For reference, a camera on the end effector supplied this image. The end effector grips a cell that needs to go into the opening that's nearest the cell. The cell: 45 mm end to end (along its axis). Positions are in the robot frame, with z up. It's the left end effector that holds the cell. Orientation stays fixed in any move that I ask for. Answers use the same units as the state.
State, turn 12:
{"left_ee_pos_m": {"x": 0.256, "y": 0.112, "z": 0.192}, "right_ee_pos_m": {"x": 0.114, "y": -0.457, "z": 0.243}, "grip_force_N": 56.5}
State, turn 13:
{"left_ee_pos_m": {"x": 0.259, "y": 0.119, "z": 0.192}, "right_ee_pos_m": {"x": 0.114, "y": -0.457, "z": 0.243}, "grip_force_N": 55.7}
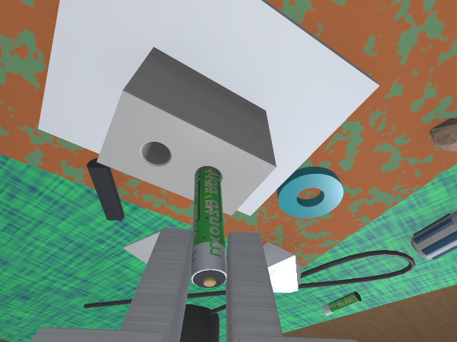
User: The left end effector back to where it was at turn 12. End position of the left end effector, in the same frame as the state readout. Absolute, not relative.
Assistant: {"x": 0.256, "y": 0.112, "z": 0.192}

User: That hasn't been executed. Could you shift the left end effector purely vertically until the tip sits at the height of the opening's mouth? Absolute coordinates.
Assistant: {"x": 0.259, "y": 0.119, "z": 0.191}
